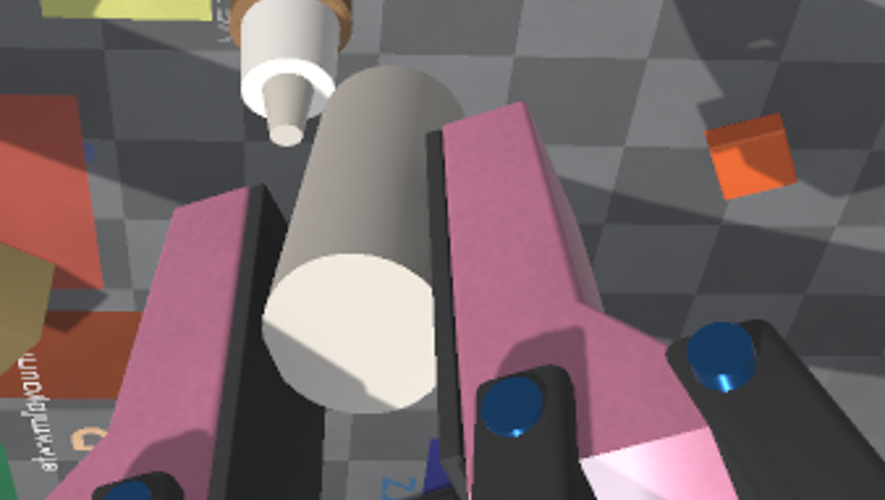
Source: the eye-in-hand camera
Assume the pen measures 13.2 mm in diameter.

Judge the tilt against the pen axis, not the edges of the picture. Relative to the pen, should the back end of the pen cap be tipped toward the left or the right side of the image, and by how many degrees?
Toward the right side, 8 degrees
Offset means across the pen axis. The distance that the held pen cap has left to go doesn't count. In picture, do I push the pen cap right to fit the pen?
No
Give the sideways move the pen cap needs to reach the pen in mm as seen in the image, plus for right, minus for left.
-13 mm
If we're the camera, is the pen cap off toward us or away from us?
toward us
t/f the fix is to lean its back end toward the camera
false
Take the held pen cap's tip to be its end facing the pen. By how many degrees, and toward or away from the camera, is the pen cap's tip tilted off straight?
20 degrees, away from the camera.
